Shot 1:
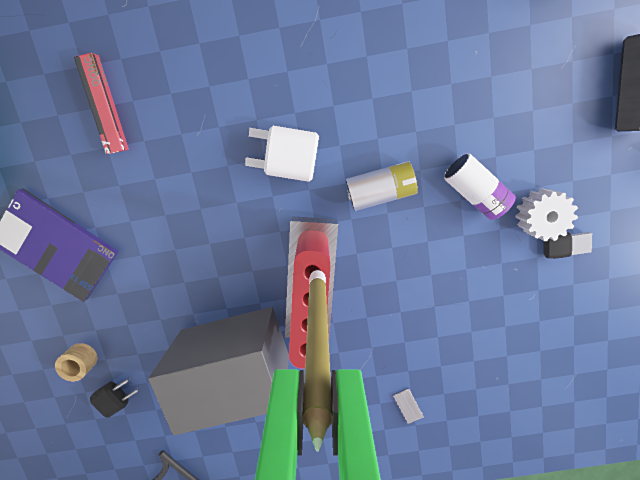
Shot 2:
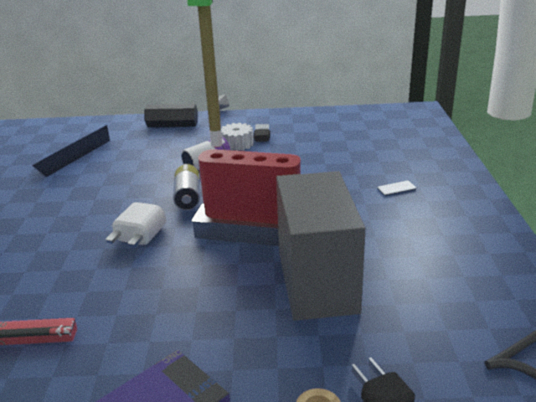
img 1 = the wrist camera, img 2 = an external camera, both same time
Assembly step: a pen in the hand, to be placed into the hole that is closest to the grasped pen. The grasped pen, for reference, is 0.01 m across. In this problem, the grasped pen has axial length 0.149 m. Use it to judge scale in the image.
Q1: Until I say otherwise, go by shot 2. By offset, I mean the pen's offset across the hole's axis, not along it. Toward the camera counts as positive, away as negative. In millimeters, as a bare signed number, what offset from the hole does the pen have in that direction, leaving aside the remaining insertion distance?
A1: -3

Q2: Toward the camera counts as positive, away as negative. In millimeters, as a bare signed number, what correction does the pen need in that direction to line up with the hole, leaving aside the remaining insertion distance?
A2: 3
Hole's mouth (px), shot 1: [312, 272]
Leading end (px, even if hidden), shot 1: [317, 277]
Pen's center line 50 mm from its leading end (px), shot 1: [317, 310]
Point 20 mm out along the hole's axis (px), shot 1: [311, 283]
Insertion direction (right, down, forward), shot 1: [0.00, -0.28, 0.96]
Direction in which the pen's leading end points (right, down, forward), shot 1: [0.00, -0.28, 0.96]
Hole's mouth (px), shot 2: [216, 155]
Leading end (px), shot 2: [216, 145]
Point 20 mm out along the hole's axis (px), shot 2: [214, 134]
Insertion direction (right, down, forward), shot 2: [0.04, 0.86, 0.50]
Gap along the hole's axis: 8 mm
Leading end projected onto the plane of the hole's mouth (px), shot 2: [217, 153]
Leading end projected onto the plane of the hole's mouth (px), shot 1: [317, 273]
